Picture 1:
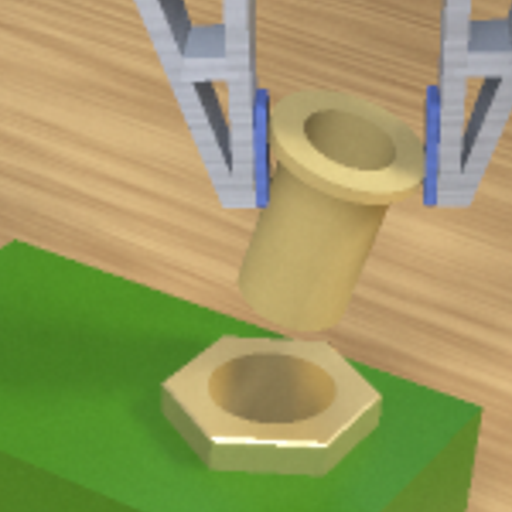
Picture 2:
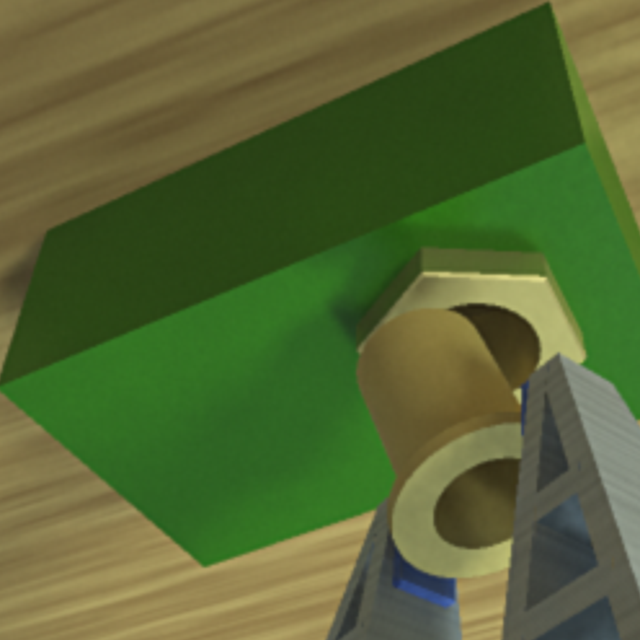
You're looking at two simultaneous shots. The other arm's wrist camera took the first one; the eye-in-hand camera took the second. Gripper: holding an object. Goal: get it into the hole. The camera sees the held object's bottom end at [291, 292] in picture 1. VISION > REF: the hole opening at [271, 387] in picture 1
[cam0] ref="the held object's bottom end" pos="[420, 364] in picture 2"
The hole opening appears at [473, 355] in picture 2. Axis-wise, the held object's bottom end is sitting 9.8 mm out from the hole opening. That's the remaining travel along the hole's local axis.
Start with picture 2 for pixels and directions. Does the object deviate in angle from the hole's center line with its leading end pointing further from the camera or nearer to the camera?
Further

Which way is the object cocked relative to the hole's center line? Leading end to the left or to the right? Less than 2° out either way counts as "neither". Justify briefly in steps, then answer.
Leading end at [420, 364]
20 mm back along its center line: [470, 462]
If it were straight, that would be at [426, 483]
The difference has a component of 44.9 px to the right
At about 8.59 px/mm, that's 44.9 / 8.59 = 5.2 mm
Its tail end leans asin(5.2 / 20) = 15° that way, so its leading end points to the left
=> Left

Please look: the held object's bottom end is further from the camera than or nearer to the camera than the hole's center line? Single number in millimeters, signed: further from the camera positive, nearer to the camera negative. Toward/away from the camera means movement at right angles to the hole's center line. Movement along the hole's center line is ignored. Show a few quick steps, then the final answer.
Picture 2: leading end at [420, 364], hole at [473, 355]
Picture 1: leading end at [291, 292], hole at [271, 387]
Let g be the gap along the axis, d the offset away from picture 2's camera, and s the offset to the right in picture 2
s ≈ -7.3 mm
In picture 2 it looks 0.4 mm out along the axis: 0.69 g + 0.72 d + 0.03 s = 0.4
In picture 1 it looks 14.2 mm out along the axis: 0.84 g - 0.33 d - 0.42 s = 14.2
Solving: g = 9.9 mm, d = -8.6 mm
=> -8.6

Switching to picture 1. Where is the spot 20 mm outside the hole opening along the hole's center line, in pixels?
[278, 266]

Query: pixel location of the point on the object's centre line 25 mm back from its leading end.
[345, 153]

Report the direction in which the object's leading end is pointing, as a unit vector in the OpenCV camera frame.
[-0.26, 0.61, 0.75]

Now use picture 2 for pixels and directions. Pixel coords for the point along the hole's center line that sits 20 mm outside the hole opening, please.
[484, 462]

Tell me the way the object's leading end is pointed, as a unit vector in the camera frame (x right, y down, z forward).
[-0.33, -0.63, 0.70]

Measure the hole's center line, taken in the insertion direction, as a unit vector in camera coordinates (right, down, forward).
[-0.08, -0.75, 0.65]

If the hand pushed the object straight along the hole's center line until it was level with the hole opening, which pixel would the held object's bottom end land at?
[417, 313]

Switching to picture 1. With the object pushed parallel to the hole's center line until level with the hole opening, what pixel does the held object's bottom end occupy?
[288, 349]

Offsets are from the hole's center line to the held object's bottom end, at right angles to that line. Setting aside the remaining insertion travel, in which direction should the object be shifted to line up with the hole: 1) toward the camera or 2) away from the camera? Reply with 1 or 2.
1

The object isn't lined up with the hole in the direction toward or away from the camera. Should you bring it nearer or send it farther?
Nearer
